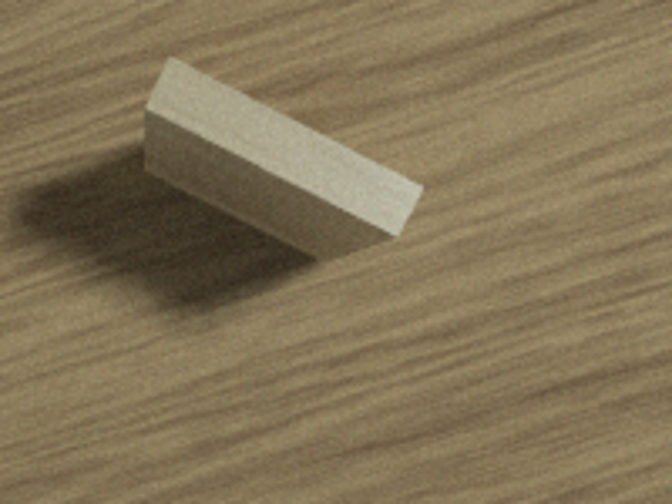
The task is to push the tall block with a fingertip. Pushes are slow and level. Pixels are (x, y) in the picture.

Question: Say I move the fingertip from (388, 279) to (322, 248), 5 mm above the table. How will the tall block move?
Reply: It slides along with almost no turn.
